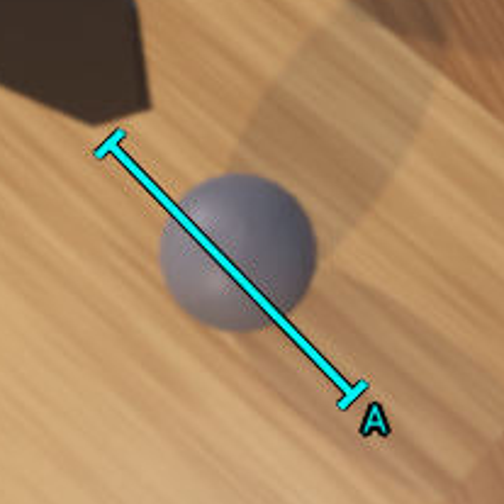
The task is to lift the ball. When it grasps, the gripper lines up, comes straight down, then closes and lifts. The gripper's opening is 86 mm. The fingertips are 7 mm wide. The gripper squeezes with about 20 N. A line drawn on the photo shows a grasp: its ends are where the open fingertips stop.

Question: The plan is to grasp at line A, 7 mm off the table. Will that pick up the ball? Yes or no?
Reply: Yes
